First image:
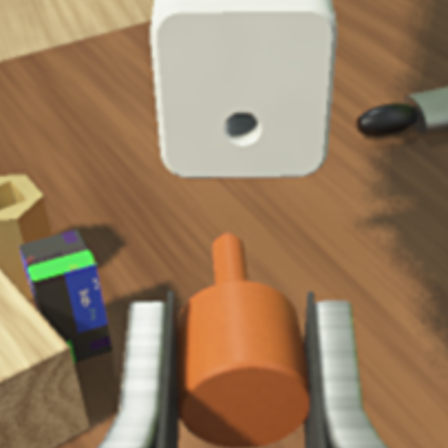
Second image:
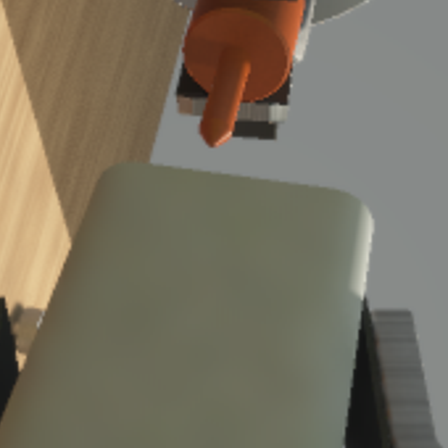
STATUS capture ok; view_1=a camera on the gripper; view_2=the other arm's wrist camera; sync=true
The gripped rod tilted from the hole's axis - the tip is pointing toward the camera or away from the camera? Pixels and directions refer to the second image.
away
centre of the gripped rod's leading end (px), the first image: (227, 235)
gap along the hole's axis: 2.59 cm
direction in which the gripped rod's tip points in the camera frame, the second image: [-0.21, 0.80, -0.56]
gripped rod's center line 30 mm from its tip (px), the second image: (248, 15)
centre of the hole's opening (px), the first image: (242, 128)
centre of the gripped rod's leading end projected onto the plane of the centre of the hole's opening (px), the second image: (171, 275)
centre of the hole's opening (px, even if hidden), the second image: (187, 261)
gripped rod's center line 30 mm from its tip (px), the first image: (243, 386)
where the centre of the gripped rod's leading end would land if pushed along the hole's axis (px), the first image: (226, 139)
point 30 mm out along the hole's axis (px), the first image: (246, 242)
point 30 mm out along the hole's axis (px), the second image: (231, 112)
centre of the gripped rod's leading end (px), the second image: (211, 144)
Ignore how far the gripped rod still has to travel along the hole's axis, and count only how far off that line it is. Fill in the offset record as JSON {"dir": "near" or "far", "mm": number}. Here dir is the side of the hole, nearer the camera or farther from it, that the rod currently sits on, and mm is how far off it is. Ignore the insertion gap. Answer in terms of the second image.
{"dir": "far", "mm": 3.1}
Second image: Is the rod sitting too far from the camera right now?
Yes
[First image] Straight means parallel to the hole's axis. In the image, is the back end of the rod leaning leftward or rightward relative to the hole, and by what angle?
Rightward, 3.6°
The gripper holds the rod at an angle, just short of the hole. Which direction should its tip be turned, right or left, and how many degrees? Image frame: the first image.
Right, 3.6 degrees
